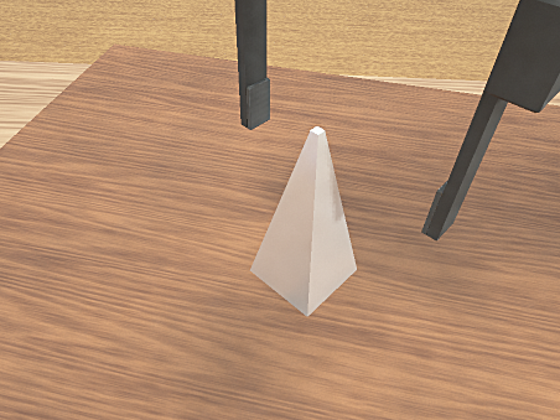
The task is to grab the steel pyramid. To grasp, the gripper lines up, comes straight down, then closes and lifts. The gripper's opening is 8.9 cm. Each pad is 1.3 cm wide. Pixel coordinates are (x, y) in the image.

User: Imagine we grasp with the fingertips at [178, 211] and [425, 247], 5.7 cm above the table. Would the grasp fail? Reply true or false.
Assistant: true
